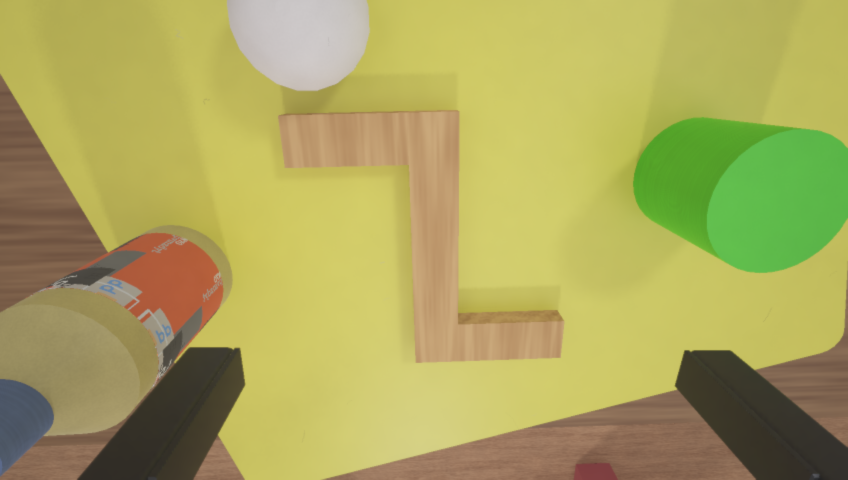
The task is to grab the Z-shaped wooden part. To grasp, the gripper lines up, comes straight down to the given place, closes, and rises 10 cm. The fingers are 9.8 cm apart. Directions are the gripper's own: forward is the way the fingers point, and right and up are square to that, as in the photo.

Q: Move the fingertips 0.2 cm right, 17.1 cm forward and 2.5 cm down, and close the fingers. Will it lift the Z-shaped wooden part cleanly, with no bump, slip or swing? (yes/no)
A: yes

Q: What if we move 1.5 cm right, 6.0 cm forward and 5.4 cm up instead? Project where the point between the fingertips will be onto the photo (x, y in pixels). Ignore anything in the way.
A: (499, 103)

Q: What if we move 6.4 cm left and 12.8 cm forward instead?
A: (308, 207)

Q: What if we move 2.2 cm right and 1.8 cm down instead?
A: (552, 430)

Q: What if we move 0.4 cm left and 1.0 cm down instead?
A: (445, 402)

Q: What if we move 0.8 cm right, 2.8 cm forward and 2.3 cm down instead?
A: (475, 371)
